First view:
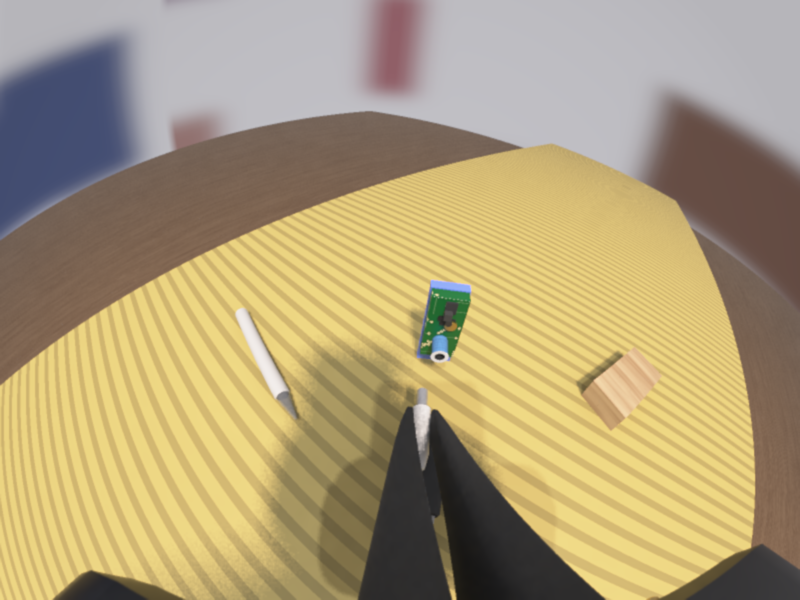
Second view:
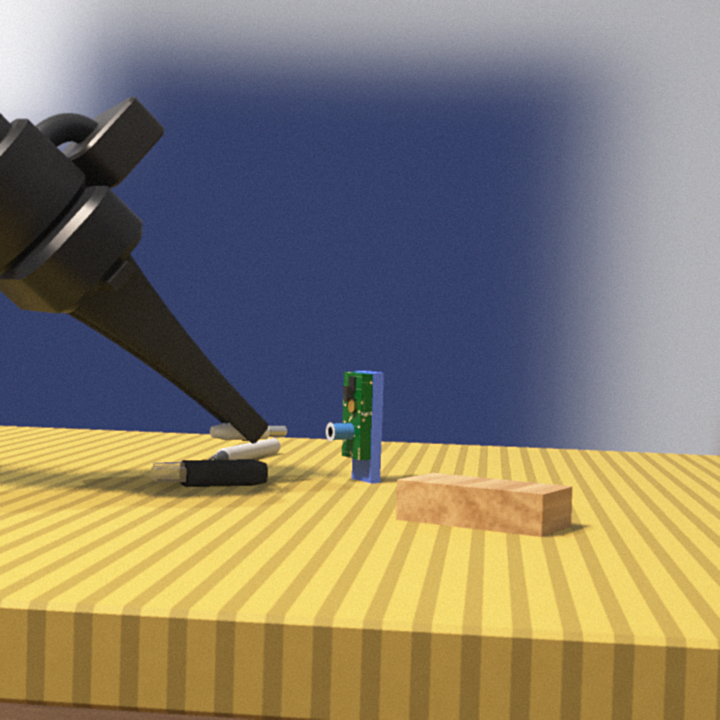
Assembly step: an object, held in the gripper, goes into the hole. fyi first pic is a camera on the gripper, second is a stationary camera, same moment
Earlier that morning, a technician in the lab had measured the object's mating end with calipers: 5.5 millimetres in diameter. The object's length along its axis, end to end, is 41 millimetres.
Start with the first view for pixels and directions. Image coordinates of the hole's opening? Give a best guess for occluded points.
(439, 356)

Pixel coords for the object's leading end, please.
(422, 389)

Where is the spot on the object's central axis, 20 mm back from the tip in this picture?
(420, 426)

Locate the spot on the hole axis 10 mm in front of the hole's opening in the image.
(439, 371)

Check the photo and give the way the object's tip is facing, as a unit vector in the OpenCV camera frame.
[0.09, -0.65, 0.75]

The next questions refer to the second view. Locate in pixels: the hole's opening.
(330, 431)

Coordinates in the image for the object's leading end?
(285, 431)

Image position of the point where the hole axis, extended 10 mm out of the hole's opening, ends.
(313, 432)

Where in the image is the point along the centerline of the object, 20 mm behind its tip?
(250, 431)

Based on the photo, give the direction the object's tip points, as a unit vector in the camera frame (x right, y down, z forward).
[0.88, 0.01, 0.48]

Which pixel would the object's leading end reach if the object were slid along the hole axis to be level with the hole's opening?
(323, 430)

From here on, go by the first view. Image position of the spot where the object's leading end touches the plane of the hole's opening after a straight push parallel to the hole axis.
(424, 355)

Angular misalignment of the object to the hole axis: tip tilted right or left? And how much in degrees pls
0°

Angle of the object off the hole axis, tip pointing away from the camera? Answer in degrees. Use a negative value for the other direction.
0

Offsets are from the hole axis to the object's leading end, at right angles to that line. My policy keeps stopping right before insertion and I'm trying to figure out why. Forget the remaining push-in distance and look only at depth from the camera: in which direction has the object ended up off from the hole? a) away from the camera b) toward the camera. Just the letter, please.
b
